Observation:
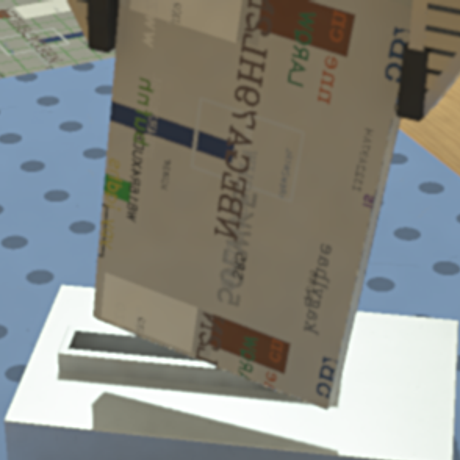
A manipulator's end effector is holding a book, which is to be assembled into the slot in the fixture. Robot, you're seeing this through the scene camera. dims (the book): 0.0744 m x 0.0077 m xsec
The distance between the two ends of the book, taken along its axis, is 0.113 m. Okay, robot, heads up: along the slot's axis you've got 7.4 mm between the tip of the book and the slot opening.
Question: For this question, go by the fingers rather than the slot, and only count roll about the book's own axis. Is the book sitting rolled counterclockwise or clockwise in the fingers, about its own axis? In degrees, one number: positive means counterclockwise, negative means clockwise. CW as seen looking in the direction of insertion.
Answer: 0
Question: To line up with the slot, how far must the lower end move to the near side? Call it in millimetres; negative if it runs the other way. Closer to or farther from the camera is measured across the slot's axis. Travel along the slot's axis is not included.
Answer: -14.7
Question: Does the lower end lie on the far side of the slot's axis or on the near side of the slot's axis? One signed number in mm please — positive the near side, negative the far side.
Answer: 14.7
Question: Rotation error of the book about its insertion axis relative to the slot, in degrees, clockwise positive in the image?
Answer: +19
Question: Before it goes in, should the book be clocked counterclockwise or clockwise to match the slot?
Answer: counterclockwise
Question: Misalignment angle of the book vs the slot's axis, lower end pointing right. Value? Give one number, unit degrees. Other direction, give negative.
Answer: -6
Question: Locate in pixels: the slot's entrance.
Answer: (199, 351)
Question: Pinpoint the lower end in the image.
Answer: (211, 358)
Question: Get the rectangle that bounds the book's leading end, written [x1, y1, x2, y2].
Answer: [94, 310, 333, 410]
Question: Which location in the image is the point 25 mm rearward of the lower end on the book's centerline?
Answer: (223, 282)
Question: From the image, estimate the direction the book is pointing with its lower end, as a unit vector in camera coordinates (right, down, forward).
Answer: [-0.09, 0.74, 0.67]
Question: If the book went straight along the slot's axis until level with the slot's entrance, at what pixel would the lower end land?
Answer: (211, 380)
